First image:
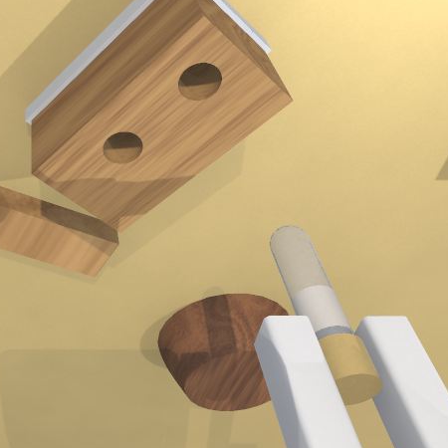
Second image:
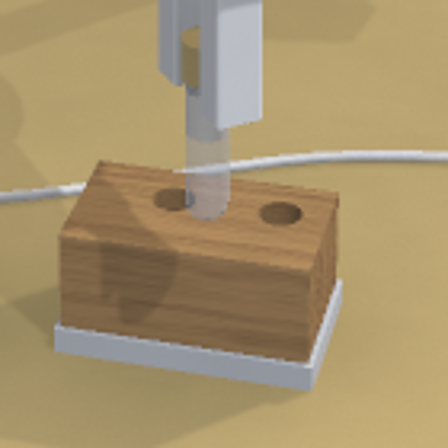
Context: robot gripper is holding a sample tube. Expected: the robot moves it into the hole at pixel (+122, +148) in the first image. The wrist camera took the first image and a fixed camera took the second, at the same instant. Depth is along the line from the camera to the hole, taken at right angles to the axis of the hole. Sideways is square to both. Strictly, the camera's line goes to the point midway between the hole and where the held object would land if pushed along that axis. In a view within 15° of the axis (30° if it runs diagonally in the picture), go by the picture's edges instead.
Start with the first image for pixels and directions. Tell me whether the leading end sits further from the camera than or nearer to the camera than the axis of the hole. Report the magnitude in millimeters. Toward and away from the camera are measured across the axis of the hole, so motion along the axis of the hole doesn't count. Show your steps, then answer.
The first image: leading end at (284, 231), hole at (122, 148)
The second image: leading end at (206, 217), hole at (173, 199)
Let g be the gap along the axis, d the offset away from the first image's camera, and s the offset to the right in the first image
s ≈ 28.3 mm
In the first image it looks 24.4 mm out along the axis: 0.6 g + 0.79 d - 0.13 s = 24.4
In the second image it looks -3.6 mm out along the axis: 0.85 g - 0.39 d - 0.35 s = -3.6
Solving: g = 17.6 mm, d = 22.2 mm
Final answer: 22.2 mm further
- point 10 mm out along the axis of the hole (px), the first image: (127, 175)
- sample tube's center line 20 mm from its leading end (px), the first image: (314, 302)
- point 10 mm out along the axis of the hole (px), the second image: (173, 158)
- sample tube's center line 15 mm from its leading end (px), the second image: (206, 150)
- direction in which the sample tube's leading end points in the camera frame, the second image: [0.01, 0.91, 0.42]
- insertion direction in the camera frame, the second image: [0.01, 0.91, 0.42]
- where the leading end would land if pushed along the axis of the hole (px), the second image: (206, 294)
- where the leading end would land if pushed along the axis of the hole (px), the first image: (262, 179)
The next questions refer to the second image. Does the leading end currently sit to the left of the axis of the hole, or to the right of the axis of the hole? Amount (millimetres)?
6.7 mm right
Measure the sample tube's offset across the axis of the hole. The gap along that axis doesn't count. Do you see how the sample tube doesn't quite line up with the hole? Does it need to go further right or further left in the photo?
It needs to go further left.
